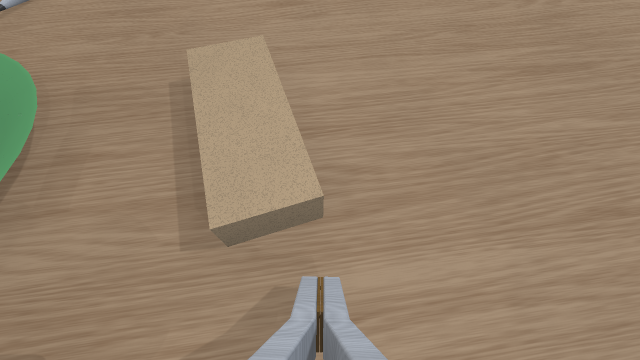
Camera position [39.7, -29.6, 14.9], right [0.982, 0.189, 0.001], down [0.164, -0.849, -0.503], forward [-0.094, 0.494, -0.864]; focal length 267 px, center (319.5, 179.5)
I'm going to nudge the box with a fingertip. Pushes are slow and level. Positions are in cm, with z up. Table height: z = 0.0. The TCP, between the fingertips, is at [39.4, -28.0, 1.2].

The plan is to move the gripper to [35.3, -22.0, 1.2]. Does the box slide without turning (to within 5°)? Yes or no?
Yes
